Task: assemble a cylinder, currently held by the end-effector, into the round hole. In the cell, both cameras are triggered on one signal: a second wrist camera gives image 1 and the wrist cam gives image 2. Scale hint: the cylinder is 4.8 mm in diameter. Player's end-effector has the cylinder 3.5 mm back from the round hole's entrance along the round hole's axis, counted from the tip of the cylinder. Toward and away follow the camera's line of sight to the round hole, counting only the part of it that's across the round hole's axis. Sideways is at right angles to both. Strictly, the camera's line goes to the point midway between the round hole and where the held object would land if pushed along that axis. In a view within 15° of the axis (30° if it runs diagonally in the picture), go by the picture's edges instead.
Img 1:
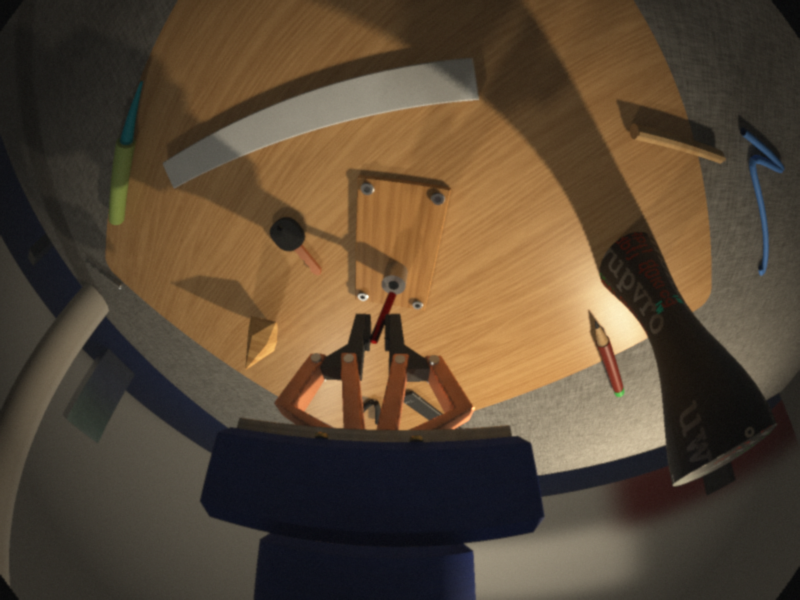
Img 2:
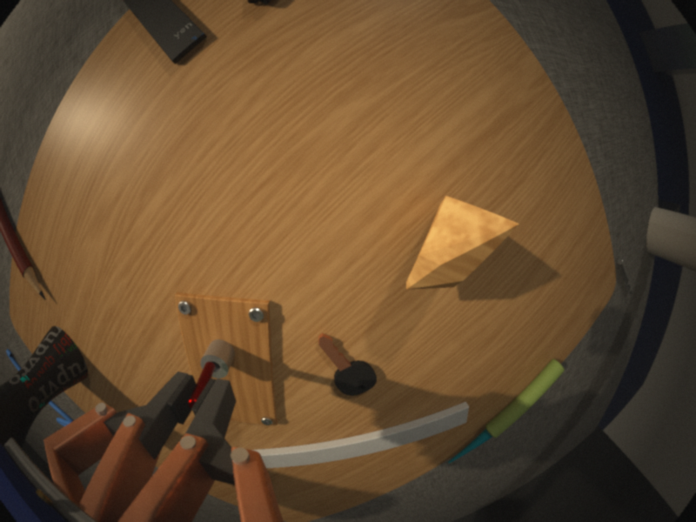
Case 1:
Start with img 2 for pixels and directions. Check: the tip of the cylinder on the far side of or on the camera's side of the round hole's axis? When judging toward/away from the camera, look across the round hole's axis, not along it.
Camera's side

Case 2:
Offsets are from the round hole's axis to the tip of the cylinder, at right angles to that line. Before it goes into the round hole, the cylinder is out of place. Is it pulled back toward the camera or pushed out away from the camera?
Pulled back

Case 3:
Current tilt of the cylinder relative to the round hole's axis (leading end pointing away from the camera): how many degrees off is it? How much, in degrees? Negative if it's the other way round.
16

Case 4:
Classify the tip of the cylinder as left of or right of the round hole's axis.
Left

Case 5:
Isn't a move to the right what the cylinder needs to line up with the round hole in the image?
Yes

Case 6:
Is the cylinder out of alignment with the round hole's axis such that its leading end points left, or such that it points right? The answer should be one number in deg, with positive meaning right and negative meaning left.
-2

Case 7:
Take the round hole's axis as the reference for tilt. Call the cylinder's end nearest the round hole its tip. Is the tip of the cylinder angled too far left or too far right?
Too far left
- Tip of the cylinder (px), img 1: (392, 293)
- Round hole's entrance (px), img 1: (393, 285)
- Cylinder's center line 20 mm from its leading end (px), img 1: (380, 323)
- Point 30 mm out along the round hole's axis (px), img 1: (385, 324)
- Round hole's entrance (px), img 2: (214, 367)
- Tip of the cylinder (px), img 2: (210, 366)
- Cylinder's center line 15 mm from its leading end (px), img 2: (203, 382)
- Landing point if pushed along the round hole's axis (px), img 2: (212, 361)
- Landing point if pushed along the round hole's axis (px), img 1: (393, 289)

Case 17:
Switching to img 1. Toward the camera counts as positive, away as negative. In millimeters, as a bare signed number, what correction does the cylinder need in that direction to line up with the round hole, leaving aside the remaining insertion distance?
3

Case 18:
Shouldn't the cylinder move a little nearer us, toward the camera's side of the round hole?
Yes
